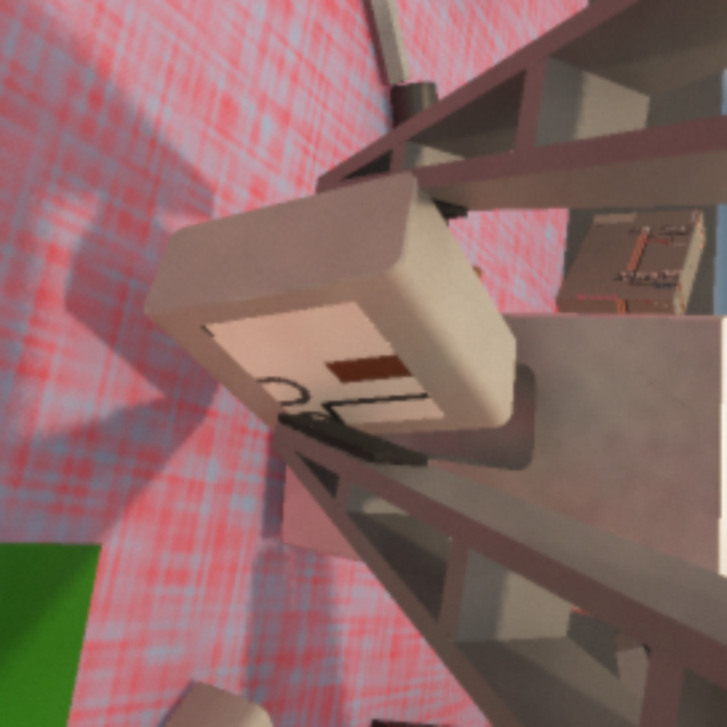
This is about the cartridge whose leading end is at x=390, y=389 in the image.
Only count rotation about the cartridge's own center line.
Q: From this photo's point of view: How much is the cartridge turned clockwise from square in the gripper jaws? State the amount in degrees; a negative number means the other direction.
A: -18
